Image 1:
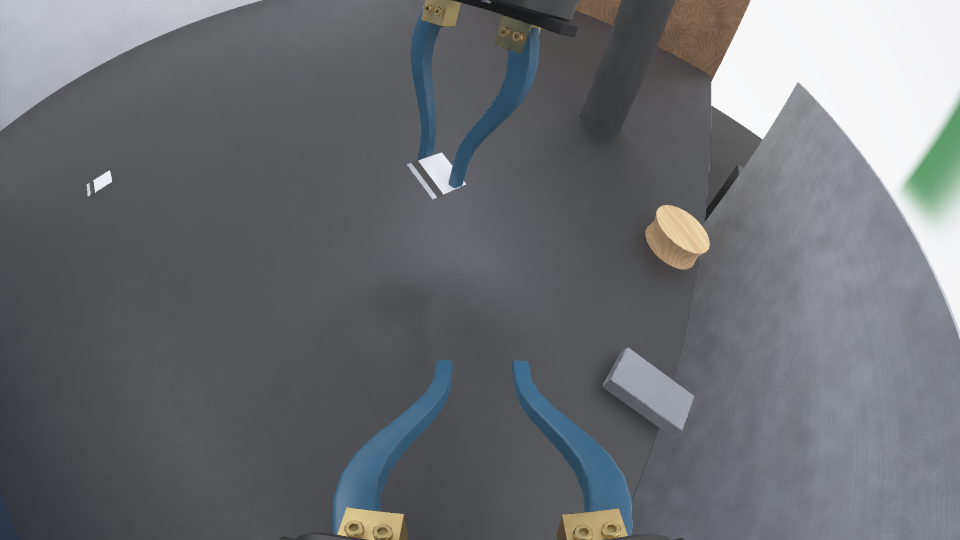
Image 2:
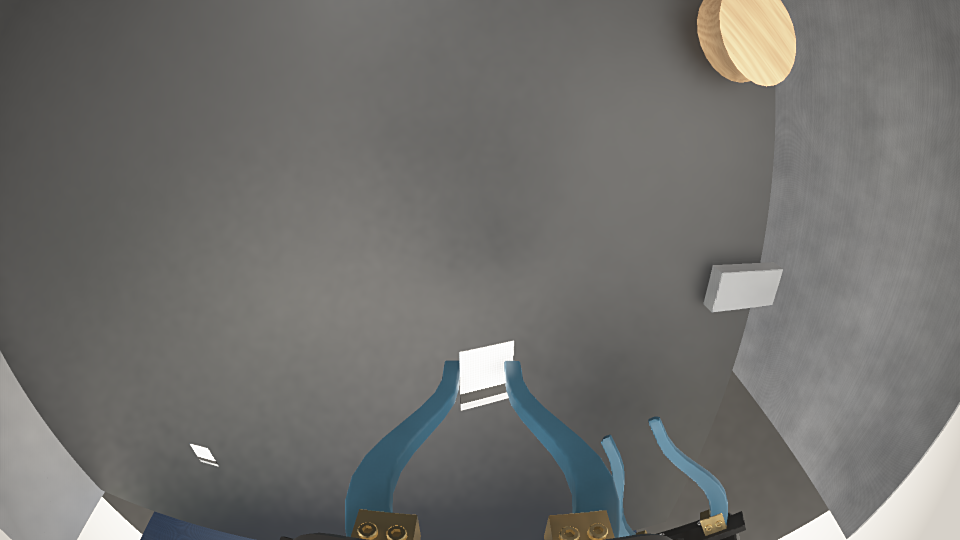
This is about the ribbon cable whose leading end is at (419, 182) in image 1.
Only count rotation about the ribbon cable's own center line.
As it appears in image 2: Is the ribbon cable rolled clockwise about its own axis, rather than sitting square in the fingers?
No
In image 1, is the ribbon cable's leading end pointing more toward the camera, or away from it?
Toward
